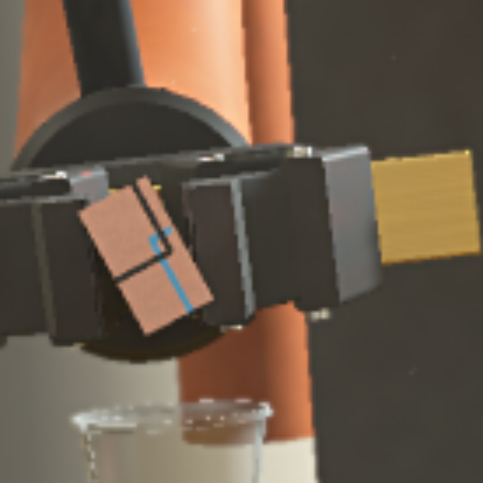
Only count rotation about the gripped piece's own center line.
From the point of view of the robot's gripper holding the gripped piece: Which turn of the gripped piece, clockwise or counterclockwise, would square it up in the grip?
Counterclockwise

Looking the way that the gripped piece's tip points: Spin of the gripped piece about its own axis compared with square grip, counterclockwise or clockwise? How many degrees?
Clockwise, 22 degrees

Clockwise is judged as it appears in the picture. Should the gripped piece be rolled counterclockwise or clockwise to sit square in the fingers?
Clockwise

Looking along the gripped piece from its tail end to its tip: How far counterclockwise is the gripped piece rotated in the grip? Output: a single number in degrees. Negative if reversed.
-22
